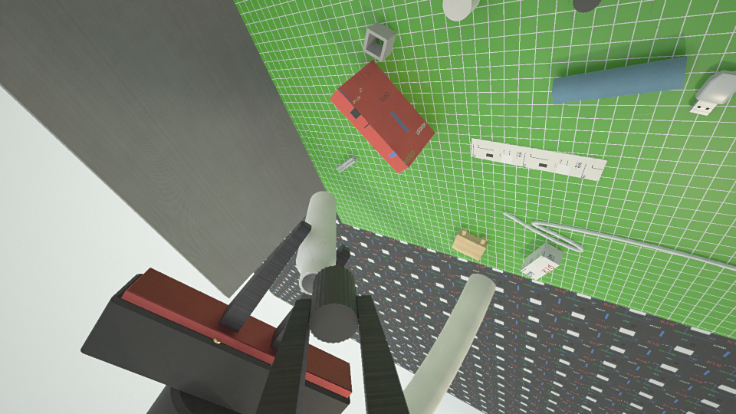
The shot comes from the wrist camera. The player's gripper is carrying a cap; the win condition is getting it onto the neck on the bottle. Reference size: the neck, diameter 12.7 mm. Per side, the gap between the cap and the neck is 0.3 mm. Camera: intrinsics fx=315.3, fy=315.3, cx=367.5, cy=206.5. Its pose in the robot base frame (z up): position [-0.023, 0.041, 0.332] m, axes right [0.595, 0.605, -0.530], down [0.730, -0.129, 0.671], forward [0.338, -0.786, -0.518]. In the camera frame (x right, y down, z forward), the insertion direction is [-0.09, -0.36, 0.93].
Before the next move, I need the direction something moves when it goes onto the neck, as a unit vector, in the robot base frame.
[0.00, -0.74, -0.67]
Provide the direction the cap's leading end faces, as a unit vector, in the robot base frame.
[0.00, -0.74, -0.67]
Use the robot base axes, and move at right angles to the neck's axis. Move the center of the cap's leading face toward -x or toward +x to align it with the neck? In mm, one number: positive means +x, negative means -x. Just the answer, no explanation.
-6
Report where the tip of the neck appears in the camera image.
(313, 283)
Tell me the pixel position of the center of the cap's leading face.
(334, 283)
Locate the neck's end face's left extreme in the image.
(298, 283)
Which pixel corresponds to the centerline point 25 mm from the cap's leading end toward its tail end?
(333, 323)
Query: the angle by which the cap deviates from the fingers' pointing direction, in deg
0.4°
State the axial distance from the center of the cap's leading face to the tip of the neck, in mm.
1 mm
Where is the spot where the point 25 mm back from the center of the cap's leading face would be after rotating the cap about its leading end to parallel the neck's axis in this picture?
(333, 323)
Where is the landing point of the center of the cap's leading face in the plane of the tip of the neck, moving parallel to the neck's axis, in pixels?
(334, 282)
